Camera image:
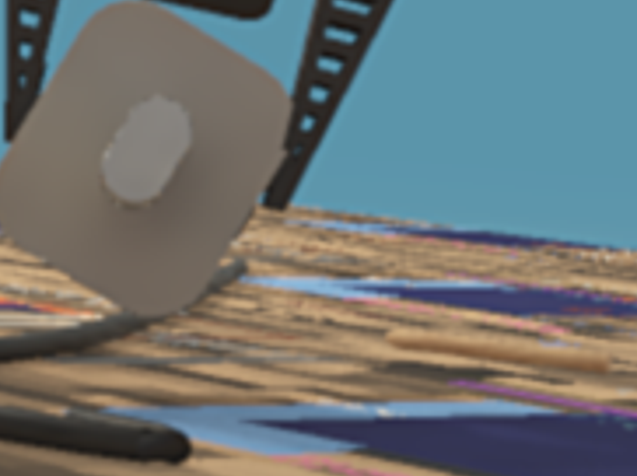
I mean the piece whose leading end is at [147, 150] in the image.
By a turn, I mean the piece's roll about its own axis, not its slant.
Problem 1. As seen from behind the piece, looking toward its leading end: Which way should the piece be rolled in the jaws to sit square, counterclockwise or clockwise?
clockwise
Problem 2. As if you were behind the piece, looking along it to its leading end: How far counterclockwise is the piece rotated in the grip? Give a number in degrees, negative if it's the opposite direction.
17
